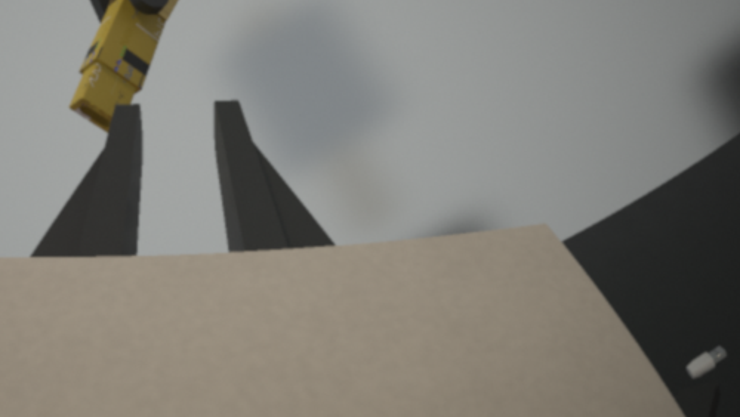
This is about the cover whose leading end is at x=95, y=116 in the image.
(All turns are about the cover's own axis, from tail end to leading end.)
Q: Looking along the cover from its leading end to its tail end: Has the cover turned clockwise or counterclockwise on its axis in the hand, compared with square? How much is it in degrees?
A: Clockwise, 10°
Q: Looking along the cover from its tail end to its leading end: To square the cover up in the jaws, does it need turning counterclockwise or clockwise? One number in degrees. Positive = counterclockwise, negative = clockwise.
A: -10
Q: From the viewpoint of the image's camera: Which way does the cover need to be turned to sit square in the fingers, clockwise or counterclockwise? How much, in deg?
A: Counterclockwise, 10°
